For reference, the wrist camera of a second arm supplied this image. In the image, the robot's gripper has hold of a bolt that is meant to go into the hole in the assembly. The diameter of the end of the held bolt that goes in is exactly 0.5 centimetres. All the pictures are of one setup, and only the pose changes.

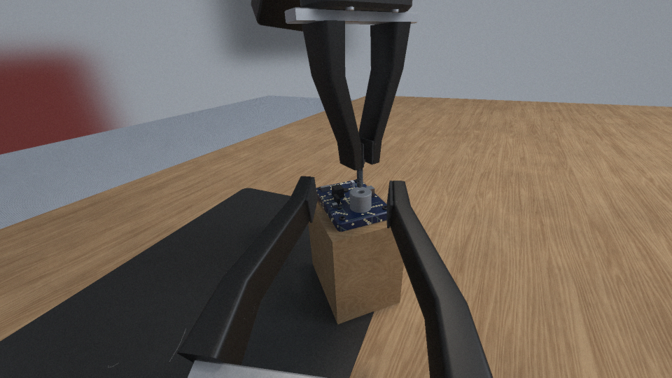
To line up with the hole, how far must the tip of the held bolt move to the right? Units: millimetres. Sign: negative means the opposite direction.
1
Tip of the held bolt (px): [359, 186]
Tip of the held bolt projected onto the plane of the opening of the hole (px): [359, 192]
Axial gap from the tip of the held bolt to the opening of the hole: 5 mm

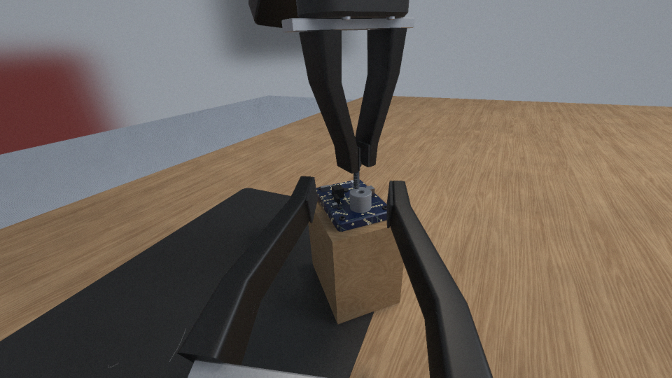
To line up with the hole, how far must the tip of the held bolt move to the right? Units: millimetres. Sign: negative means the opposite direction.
3
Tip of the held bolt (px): [356, 187]
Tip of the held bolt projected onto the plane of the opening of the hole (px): [356, 189]
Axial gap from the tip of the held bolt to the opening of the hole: 2 mm

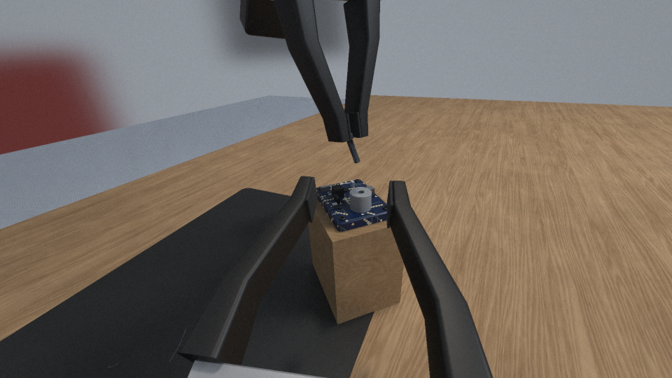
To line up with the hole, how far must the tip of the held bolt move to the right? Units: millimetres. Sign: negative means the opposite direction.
2
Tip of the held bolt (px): [357, 161]
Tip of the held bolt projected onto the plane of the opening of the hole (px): [357, 189]
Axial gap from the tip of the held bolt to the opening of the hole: 25 mm

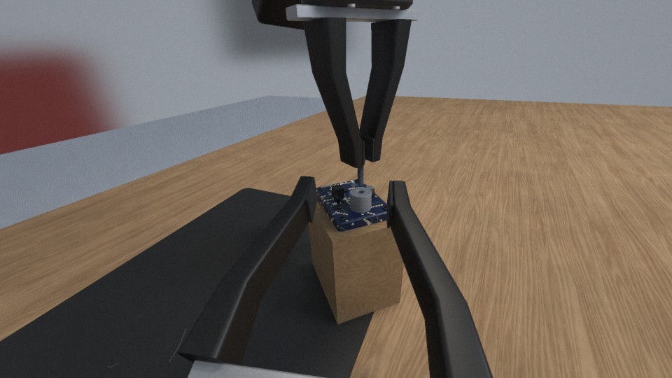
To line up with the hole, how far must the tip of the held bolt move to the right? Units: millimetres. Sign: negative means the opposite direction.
0
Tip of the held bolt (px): [360, 184]
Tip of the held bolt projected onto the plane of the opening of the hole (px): [360, 191]
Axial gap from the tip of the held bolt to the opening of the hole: 7 mm

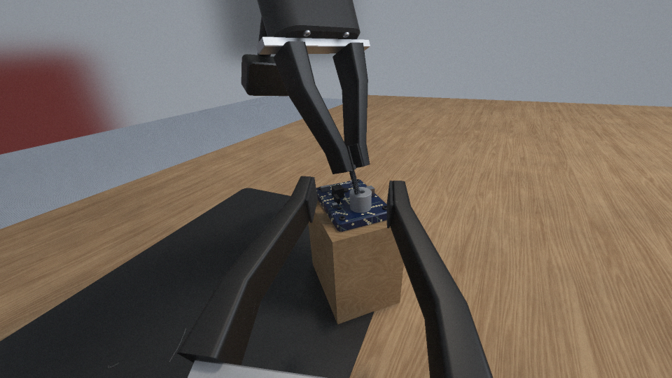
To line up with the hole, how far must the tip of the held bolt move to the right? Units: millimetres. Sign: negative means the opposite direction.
2
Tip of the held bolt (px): [357, 194]
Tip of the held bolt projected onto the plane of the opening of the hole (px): [357, 195]
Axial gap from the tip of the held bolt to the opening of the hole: 1 mm

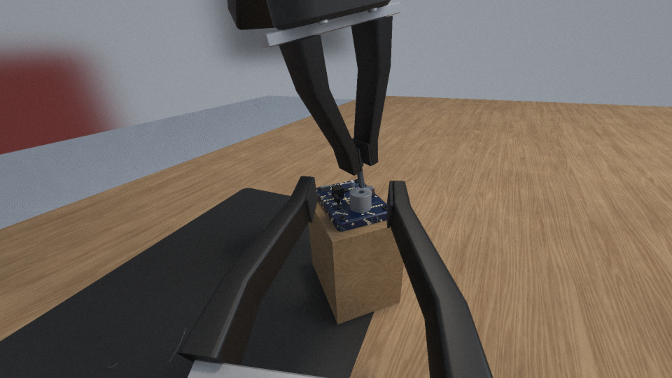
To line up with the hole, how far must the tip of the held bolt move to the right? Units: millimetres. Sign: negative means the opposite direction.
-1
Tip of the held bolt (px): [362, 186]
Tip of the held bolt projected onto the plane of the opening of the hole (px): [362, 191]
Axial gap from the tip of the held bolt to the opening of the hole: 4 mm

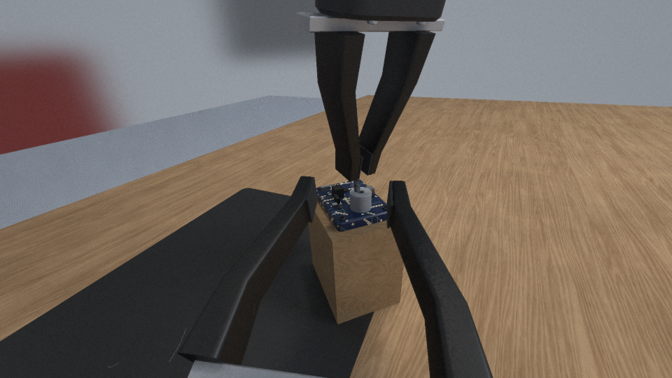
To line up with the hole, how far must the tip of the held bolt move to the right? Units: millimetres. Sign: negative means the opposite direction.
3
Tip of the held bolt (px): [357, 190]
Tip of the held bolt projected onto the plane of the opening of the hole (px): [357, 194]
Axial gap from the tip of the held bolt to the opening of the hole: 4 mm

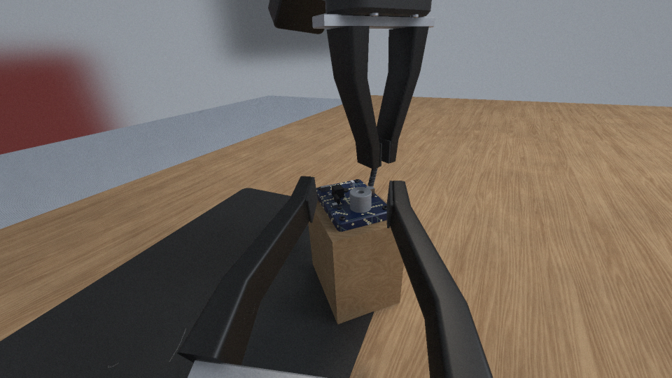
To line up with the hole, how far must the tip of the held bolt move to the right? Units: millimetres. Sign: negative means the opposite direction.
-8
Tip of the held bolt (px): [370, 185]
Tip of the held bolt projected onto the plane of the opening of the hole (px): [370, 189]
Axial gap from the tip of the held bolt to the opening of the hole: 4 mm
